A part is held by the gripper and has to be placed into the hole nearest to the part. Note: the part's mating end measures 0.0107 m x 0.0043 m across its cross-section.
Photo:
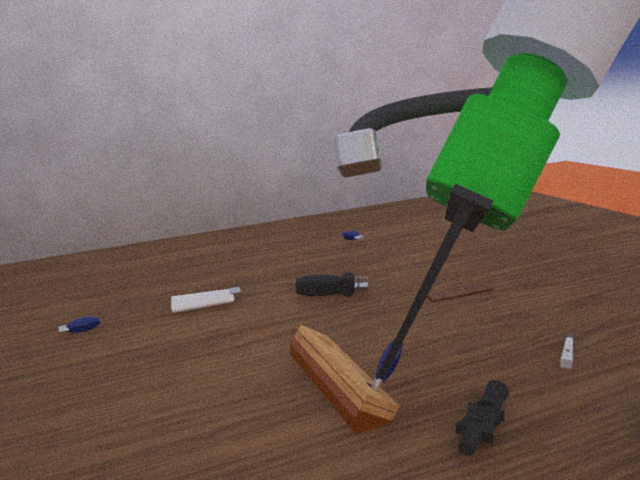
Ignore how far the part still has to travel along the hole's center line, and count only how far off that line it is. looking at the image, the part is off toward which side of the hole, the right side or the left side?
the right side

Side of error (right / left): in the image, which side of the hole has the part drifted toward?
Right

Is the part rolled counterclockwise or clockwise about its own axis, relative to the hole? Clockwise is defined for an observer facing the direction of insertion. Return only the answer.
clockwise

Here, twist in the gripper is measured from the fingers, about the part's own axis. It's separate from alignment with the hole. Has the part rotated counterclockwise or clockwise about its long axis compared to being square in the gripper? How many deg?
Hard to tell from this view: somewhere between 1° counterclockwise and 29° counterclockwise. I'd look again from closer, or from another side.

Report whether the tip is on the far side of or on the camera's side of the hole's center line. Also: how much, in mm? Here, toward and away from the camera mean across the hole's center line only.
Unclear from this view: somewhere between 10.0 mm to the camera's side and 3.0 mm to the far side. I'd look again from closer, or from another side.
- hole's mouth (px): (372, 387)
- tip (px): (374, 389)
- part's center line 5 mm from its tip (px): (377, 382)
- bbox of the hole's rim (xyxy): [366, 382, 378, 391]
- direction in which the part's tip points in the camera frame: [-0.45, 0.89, 0.00]
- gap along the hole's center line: 0.3 mm
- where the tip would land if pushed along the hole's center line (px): (374, 389)
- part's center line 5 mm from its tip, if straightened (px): (378, 382)
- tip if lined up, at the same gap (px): (372, 386)
